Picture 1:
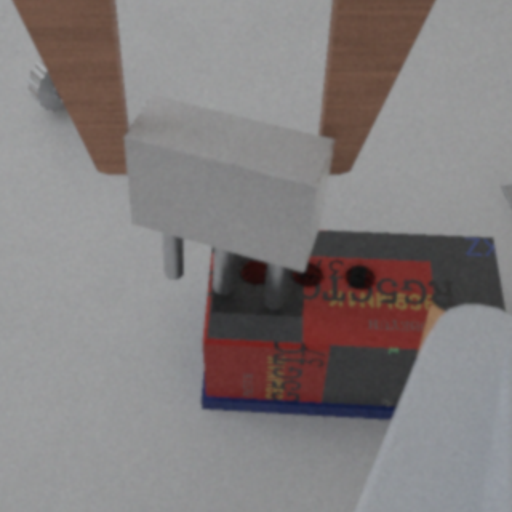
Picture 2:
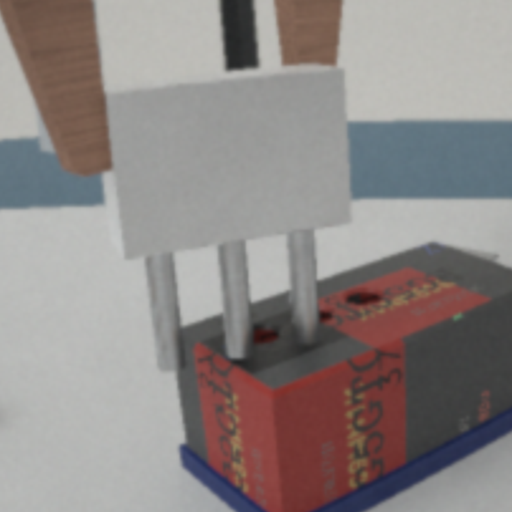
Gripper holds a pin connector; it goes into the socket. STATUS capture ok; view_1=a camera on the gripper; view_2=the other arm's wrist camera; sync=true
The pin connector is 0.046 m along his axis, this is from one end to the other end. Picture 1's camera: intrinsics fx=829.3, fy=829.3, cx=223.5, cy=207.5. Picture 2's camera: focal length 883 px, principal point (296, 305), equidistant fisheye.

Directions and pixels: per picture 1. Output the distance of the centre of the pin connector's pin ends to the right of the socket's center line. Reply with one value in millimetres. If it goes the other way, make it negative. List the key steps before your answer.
Tip at (223, 286), socket at (308, 273)
Gap along the axis ≈ 0.7 mm
Pushed straight in, it lands at (223, 287)
Its miss has a component of 84.2 px to the left
Scale that way ≈ 4.37 px/mm
Offset = 84.2 / 4.37 = 19.3 mm
Answer: -19.3
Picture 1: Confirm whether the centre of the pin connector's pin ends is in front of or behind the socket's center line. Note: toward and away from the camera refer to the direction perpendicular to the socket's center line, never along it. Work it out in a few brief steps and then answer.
Picture 1: tip at (223, 286), socket at (308, 273)
Picture 2: tip at (240, 352), socket at (313, 314)
Let g be the gap along the axis, d the offset away from picture 1's camera, and s the offset to the right in picture 1
s ≈ -19.3 mm
In picture 1 it looks -5.1 mm out along the axis: 0.57 g + 0.82 d + 0.07 s = -5.1
In picture 2 it looks -5.7 mm out along the axis: 0.91 g + 0.33 d + 0.24 s = -5.7
Solving: g = 0.6 mm, d = -5.0 mm
Answer: In front
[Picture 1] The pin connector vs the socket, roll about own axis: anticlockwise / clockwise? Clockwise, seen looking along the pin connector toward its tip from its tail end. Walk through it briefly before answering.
Across its tip, its midline runs from (165, 269) to (283, 303)
Matched to the socket, that would run from (161, 281) to (285, 290)
So it's rolled about 15° clockwise
Answer: Clockwise
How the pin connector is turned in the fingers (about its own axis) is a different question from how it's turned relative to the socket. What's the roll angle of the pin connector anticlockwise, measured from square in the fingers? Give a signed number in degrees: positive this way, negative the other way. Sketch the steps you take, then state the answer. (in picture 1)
Across its tip, its midline runs from (165, 269) to (283, 303)
Square in the fingers, that would run from (161, 285) to (285, 287)
So it's rolled about 19° clockwise
Answer: -19
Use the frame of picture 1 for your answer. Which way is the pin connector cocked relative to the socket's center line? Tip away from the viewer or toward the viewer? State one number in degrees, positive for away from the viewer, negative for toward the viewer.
-3
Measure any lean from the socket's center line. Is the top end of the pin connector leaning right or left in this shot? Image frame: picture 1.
Right.
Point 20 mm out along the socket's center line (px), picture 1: (313, 219)
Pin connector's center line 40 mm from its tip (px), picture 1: (228, 161)
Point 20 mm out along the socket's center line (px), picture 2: (306, 211)
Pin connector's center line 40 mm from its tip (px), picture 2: (220, 116)
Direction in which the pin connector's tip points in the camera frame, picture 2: [0.06, 0.94, 0.34]
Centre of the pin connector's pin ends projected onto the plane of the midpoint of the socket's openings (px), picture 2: (241, 356)
